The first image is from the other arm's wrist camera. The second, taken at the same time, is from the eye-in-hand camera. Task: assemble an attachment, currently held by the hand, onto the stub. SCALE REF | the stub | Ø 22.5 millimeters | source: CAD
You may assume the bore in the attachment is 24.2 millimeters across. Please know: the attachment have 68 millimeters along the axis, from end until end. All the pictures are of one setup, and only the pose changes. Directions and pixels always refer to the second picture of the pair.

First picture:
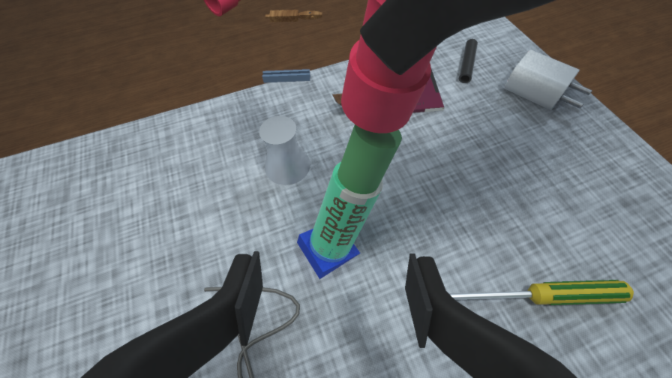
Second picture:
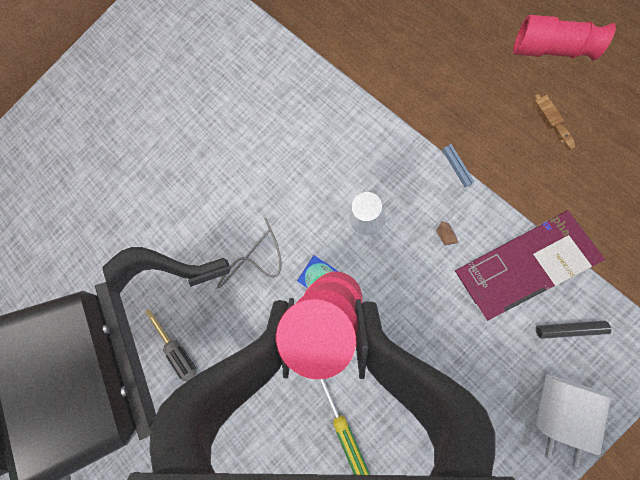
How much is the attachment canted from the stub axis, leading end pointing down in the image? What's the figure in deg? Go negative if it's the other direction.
1

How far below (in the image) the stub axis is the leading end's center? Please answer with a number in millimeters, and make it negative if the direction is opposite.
-5

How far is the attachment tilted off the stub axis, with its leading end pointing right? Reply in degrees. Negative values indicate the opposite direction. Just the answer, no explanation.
15
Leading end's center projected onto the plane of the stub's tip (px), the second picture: [333, 293]
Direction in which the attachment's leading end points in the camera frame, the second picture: [0.14, -0.02, 0.99]

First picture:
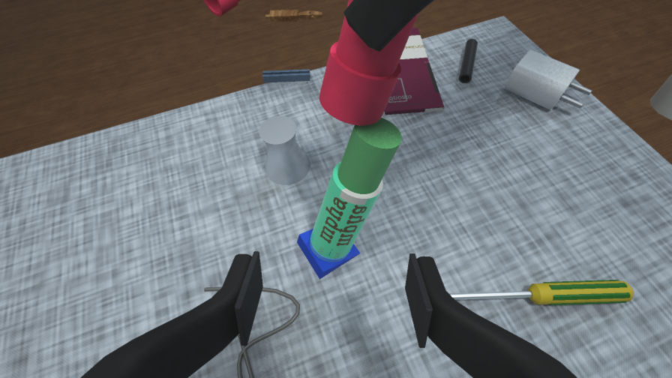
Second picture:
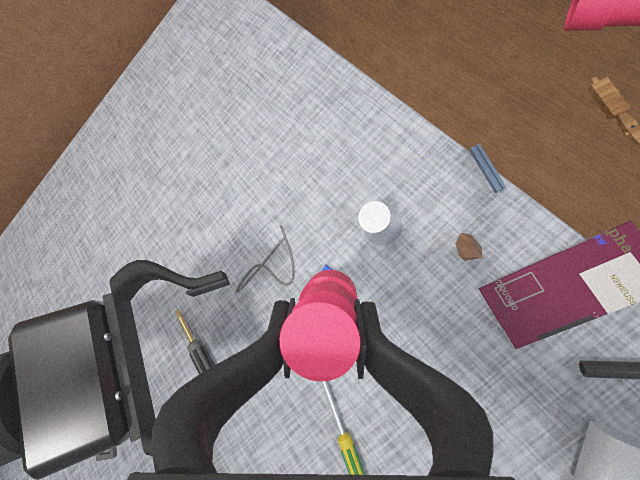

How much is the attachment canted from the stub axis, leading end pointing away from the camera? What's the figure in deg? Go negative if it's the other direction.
0

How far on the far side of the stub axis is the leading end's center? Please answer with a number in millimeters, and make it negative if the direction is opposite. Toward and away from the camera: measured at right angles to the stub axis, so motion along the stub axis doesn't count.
-18

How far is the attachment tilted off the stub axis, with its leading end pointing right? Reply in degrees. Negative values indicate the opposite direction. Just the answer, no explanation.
0
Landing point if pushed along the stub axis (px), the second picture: [330, 294]
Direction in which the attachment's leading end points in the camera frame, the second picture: [0.07, -0.05, 1.00]

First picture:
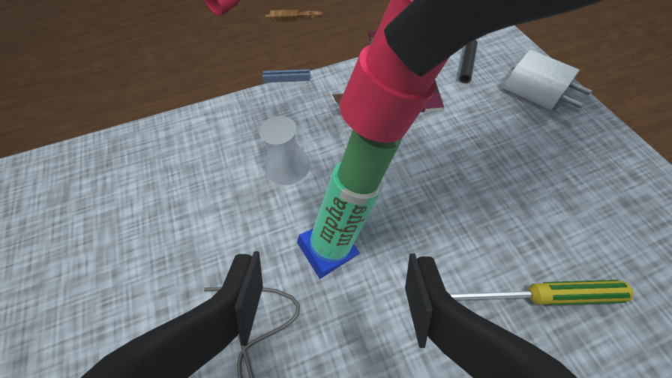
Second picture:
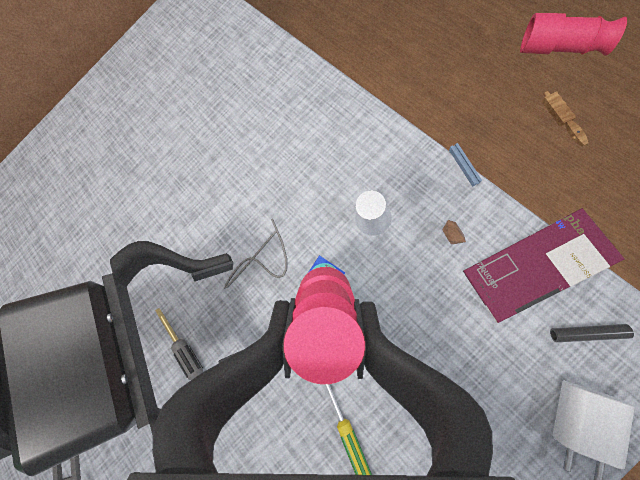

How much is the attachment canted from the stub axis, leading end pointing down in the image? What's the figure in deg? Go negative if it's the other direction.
-6

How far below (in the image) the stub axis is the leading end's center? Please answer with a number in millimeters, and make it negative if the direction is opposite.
-4

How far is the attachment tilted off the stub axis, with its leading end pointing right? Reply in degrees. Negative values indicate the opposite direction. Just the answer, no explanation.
4
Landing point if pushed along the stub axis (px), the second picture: [324, 289]
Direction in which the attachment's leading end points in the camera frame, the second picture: [0.00, -0.09, 1.00]

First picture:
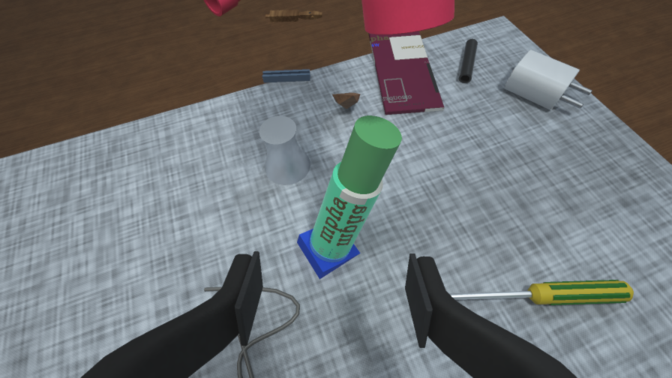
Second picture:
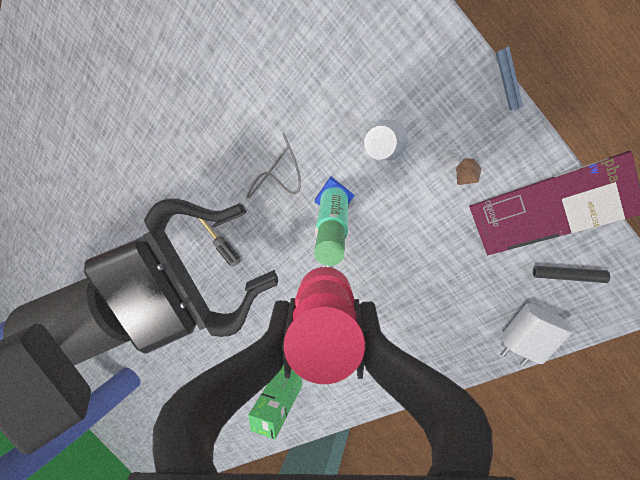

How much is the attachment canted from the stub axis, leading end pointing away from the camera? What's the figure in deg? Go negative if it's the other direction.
27

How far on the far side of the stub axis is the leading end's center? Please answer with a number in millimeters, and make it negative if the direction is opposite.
-5

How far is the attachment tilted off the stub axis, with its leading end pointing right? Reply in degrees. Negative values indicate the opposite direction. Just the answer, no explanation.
-1
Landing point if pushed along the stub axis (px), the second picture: [329, 247]
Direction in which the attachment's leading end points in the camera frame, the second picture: [0.00, -0.09, 1.00]
